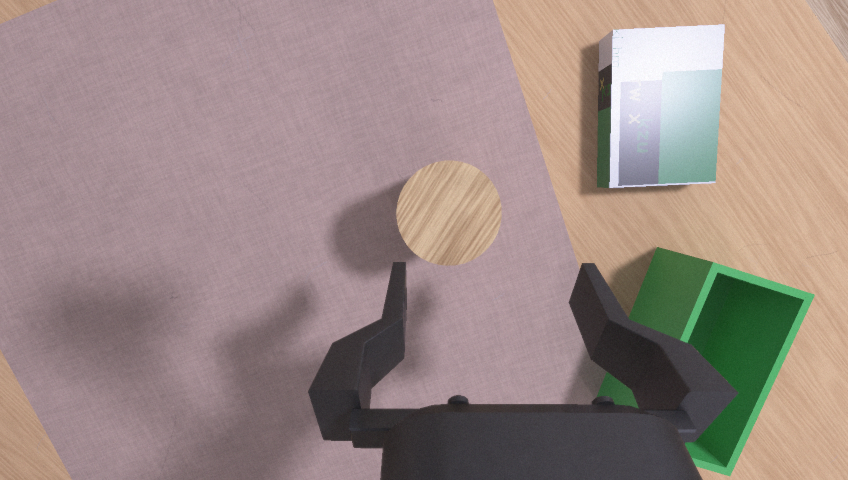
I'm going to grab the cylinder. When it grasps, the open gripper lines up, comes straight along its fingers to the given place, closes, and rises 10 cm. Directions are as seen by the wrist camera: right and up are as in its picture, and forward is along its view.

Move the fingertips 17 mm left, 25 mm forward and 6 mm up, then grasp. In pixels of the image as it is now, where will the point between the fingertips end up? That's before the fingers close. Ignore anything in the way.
(441, 263)

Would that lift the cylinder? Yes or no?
No
